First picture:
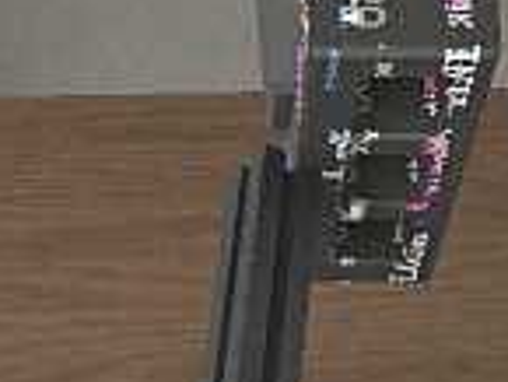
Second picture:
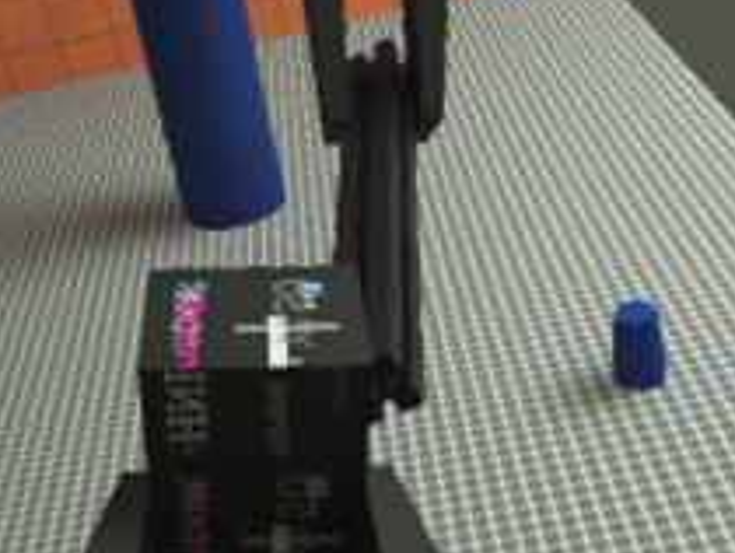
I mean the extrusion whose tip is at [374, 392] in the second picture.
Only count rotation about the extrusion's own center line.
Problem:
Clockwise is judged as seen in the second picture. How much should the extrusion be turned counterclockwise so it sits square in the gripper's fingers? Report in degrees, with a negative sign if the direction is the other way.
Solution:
-31
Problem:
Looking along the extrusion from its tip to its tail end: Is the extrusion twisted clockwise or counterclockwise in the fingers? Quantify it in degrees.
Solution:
Counterclockwise, 31°
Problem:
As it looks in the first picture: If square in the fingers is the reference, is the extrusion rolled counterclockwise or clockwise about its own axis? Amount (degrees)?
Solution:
Clockwise, 31°
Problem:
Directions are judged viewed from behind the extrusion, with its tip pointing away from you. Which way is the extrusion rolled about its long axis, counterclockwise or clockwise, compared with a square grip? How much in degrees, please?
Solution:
Clockwise, 31°
